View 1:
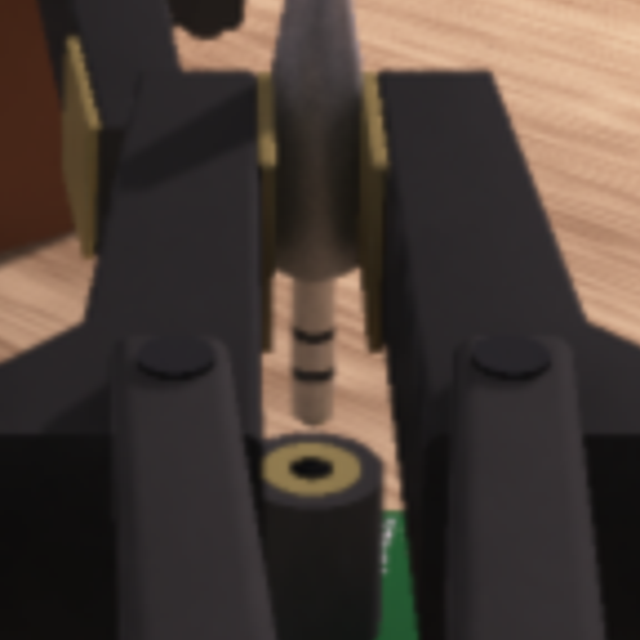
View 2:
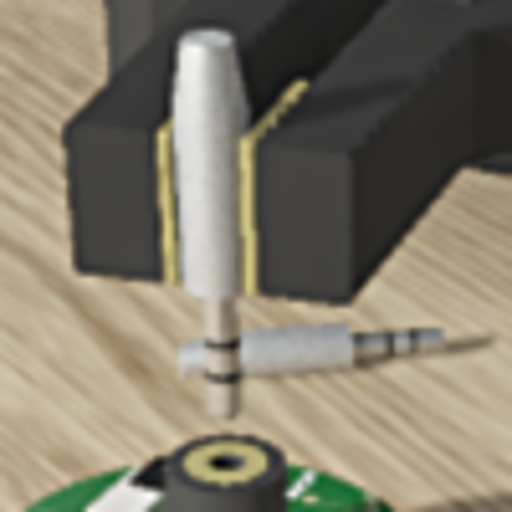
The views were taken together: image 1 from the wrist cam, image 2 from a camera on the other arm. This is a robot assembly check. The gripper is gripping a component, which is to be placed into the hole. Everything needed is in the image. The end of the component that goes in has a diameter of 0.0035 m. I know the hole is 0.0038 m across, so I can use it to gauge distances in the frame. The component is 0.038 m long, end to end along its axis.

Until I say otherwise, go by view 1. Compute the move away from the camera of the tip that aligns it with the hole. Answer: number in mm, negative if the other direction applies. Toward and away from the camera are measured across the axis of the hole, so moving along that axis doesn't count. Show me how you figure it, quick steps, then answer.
View 1: tip at (312, 419), hole at (311, 468)
View 2: tip at (226, 414), hole at (226, 462)
Let g be the gap along the axis, d the offset away from view 1's camera, and s the offset to the right in view 1
s ≈ 0.0 mm
In view 1 it looks 4.0 mm out along the axis: 0.86 g + 0.51 d = 4.0
In view 2 it looks 4.8 mm out along the axis: 0.88 g - 0.45 d + 0.18 s = 4.8
Solving: g = 5.1 mm, d = -0.7 mm
Answer: 0.7
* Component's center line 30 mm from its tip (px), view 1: (317, 71)
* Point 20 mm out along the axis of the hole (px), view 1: (314, 247)
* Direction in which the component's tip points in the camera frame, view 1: [0.00, 0.92, 0.40]
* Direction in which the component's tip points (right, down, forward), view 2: [-0.04, 0.83, 0.56]
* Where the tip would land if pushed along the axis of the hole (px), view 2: (228, 459)
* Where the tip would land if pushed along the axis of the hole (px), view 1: (311, 473)
